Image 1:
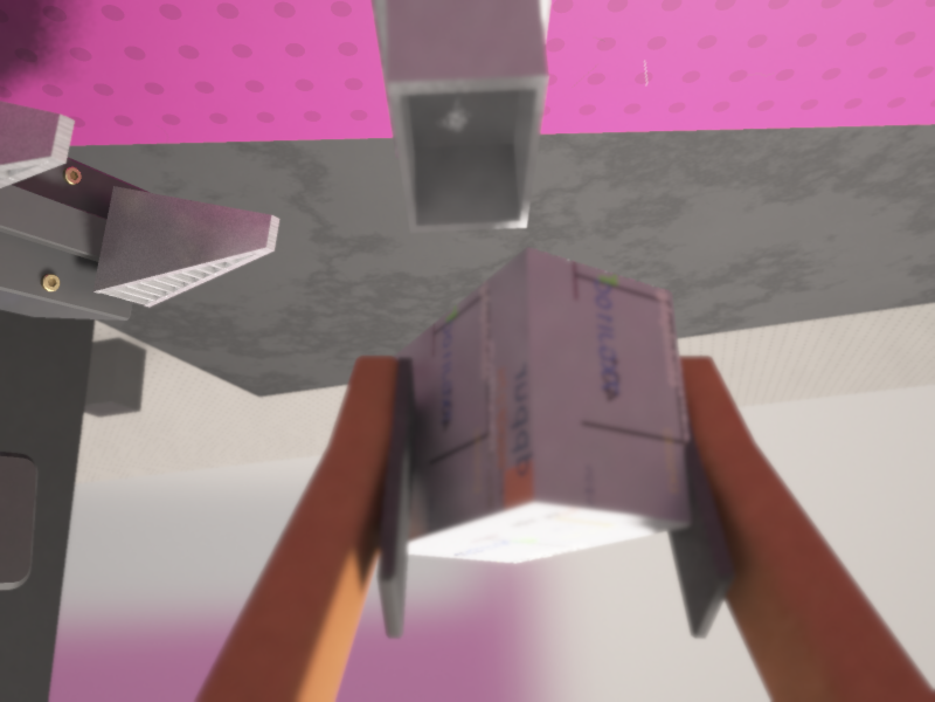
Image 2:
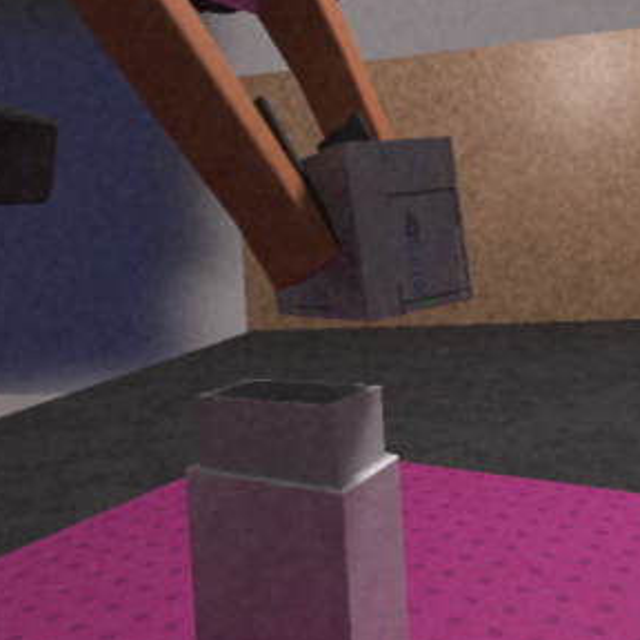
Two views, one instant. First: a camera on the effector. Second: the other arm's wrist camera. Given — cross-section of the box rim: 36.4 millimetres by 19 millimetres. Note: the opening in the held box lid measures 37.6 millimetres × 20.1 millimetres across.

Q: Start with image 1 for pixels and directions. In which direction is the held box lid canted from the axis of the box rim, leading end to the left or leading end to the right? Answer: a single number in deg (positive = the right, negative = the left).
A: 3

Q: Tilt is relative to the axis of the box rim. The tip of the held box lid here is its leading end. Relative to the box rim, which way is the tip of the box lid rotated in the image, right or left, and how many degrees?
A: Right, 3 degrees

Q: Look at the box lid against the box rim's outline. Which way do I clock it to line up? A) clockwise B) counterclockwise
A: B

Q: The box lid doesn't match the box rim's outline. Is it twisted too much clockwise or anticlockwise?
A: clockwise

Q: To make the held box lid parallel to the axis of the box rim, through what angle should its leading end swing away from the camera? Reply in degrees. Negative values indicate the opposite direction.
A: -4

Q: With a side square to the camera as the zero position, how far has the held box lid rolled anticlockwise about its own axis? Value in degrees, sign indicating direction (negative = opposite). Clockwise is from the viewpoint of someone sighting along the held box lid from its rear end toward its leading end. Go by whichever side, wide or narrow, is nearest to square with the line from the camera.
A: -33

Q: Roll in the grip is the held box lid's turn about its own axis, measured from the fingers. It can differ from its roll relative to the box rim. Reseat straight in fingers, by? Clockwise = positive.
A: -29°

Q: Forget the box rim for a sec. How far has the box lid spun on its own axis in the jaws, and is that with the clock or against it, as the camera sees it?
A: 29 degrees with the clock

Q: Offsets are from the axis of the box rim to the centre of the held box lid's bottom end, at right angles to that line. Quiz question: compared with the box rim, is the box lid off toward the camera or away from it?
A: Away from it
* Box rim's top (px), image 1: [468, 167]
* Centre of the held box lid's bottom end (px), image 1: [518, 326]
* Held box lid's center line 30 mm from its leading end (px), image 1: [522, 522]
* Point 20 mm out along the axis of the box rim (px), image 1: [476, 298]
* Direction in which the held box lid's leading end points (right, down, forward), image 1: [0.01, -0.92, 0.39]
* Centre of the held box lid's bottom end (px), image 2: [367, 307]
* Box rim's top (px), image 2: [287, 391]
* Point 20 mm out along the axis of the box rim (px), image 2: [282, 300]
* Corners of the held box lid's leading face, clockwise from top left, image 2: [277, 315], [366, 297], [473, 298], [370, 322]
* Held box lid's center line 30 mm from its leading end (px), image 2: [347, 168]
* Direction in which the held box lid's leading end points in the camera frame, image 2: [0.14, 0.99, 0.04]
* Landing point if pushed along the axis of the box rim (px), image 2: [372, 388]
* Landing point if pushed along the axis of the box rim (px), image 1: [509, 226]

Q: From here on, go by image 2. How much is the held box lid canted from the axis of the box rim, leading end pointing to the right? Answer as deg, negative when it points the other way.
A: 5

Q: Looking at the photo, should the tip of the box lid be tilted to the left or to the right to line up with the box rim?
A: To the left.
